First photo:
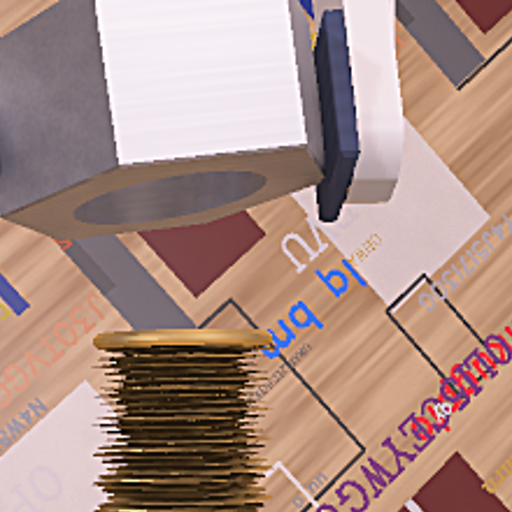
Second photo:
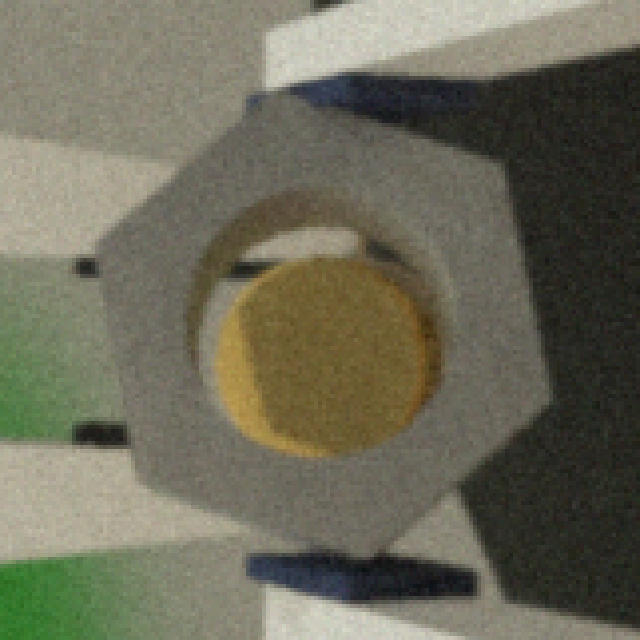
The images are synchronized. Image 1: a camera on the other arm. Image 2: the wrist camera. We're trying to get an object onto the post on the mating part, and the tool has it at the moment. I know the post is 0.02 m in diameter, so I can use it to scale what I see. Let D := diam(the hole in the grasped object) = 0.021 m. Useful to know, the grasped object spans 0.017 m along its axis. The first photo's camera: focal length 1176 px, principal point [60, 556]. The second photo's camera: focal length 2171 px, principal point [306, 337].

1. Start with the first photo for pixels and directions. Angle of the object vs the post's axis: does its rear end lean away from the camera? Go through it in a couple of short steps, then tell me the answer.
Leading end at [168, 199]
10 mm back along its center line: [155, 105]
If it were straight, that would be at [168, 102]
The difference has a component of 1.1 px away from the camera
At about 2.24 px/mm, that's 1.1 / 2.24 = 0.5 mm
Its rear end leans asin(0.5 / 10) = 3° that way, so its leading end points toward the camera
=> yes

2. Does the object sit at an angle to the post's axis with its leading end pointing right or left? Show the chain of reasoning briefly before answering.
Leading end at [168, 199]
10 mm back along its center line: [155, 105]
If it were straight, that would be at [168, 102]
The difference has a component of 13.4 px left
At about 9.46 px/mm, that's 13.4 / 9.46 = 1.4 mm
Its rear end leans asin(1.4 / 10) = 8° that way, so its leading end points right
=> right

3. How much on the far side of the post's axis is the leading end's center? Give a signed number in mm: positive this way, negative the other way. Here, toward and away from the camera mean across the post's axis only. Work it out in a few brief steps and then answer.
Leading end at [168, 199], post at [181, 332]
Gap along the axis ≈ 14.2 mm
Pushed straight on, it lands at [169, 333]
Its miss has a component of 0.5 px away from the camera
Scale that way ≈ 0.42 px/mm
Offset = 0.5 / 0.42 = 1.2 mm
=> 1.2
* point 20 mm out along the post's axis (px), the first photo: [181, 140]
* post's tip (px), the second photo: [320, 362]
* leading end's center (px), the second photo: [322, 349]
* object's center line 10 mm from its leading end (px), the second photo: [321, 333]
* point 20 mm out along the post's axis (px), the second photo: [302, 365]
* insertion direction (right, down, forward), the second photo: [0.08, 0.00, 1.00]
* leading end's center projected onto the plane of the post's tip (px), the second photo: [333, 349]

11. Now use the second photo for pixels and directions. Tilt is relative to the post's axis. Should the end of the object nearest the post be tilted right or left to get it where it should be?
right
